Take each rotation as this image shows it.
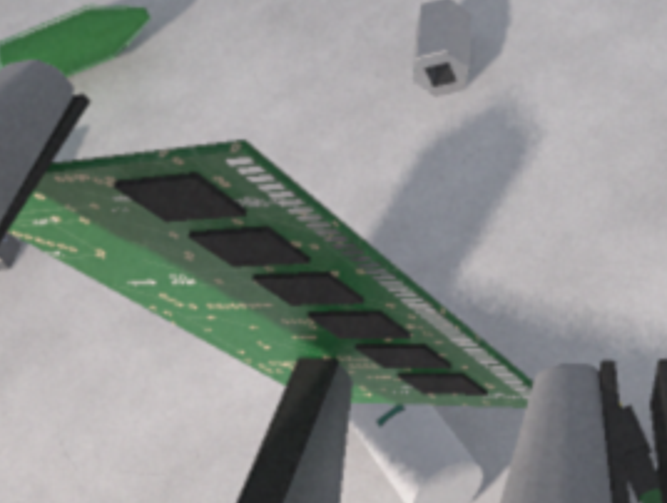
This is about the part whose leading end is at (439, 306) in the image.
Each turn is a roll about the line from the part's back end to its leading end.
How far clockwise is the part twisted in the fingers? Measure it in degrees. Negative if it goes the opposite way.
-11.4
